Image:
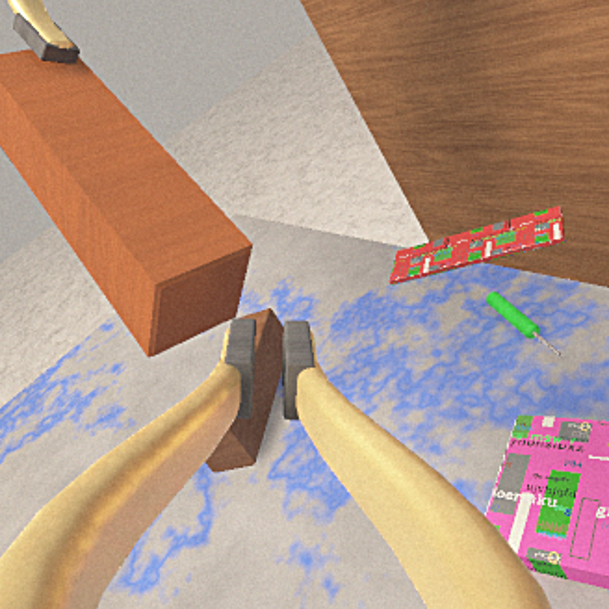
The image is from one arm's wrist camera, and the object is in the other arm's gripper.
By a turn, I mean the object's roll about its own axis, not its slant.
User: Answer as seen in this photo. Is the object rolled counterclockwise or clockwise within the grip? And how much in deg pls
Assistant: 19° counterclockwise
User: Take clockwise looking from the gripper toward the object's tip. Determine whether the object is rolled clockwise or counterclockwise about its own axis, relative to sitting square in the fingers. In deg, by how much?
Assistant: 19° clockwise
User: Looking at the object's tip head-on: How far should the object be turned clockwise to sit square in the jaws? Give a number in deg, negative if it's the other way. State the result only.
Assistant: +19
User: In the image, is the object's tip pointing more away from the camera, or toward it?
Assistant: toward
